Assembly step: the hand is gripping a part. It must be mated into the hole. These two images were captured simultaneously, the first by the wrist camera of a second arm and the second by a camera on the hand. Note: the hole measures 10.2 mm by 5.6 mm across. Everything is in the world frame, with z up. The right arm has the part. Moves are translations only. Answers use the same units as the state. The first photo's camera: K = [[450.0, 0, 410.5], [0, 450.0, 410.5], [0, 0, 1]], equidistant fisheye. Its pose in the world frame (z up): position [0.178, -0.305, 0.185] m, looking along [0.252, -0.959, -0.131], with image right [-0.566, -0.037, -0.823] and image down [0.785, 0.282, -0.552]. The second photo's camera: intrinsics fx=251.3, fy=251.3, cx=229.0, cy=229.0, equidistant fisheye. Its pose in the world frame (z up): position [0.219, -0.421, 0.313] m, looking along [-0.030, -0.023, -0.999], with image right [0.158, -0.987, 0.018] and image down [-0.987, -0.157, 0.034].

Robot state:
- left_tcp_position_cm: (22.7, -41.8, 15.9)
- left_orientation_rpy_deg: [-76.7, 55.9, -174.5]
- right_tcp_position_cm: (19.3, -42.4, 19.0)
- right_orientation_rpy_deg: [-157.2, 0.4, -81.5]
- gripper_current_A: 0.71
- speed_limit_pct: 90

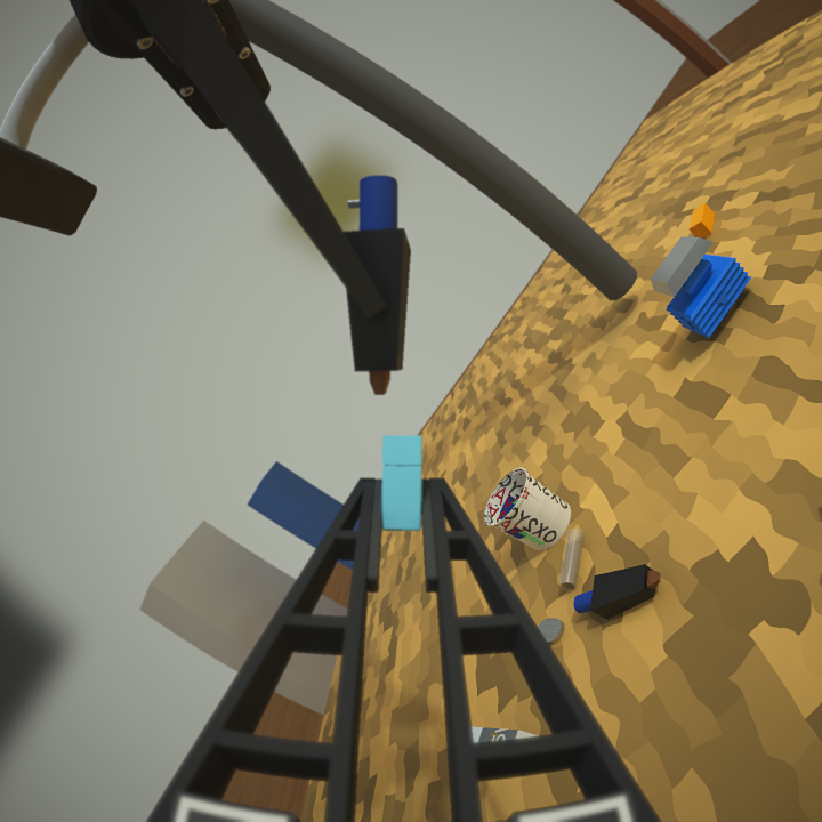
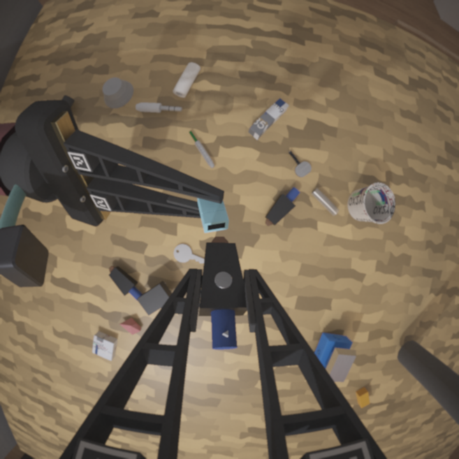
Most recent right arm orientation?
[-157.2, 0.4, -81.5]
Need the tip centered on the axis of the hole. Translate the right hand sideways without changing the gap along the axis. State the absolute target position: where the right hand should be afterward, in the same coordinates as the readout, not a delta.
(19.0, -42.5, 18.5)
